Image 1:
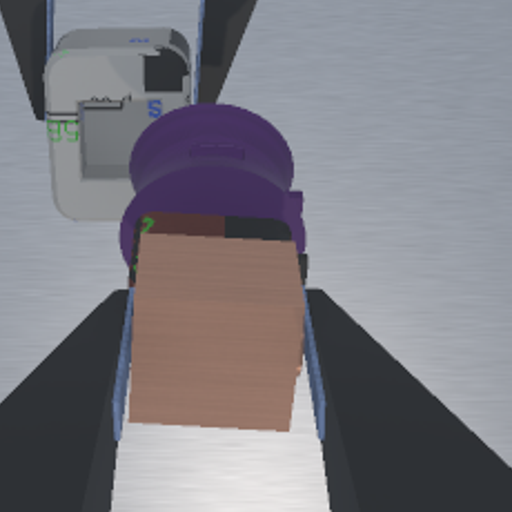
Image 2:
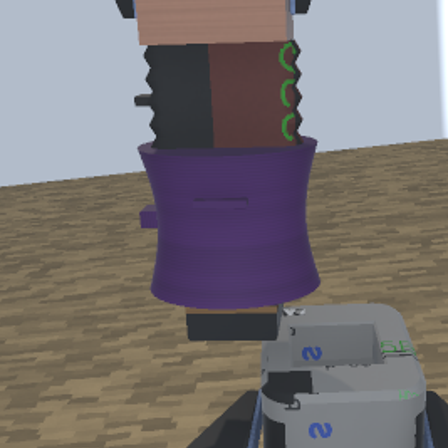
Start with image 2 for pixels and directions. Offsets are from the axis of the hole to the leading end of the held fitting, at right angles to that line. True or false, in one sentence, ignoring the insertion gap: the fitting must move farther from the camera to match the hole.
False, it must not move farther from the camera.

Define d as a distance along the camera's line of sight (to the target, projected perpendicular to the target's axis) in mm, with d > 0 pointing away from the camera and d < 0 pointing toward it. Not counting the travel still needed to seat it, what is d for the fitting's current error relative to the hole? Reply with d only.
1

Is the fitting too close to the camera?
No.

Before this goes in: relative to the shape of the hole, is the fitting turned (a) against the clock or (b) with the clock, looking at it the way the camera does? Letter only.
b

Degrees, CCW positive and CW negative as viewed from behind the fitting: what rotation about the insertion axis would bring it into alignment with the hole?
5°

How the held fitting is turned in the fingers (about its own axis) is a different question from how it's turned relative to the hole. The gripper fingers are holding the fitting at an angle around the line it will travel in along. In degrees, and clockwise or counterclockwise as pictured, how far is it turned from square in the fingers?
5 degrees, clockwise

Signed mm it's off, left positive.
17 mm

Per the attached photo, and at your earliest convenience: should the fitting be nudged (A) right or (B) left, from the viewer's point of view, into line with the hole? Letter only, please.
A

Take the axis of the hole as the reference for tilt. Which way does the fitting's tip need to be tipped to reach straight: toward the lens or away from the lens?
Away from the lens, by 5°.

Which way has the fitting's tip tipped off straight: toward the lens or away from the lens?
Toward the lens, by 5°.
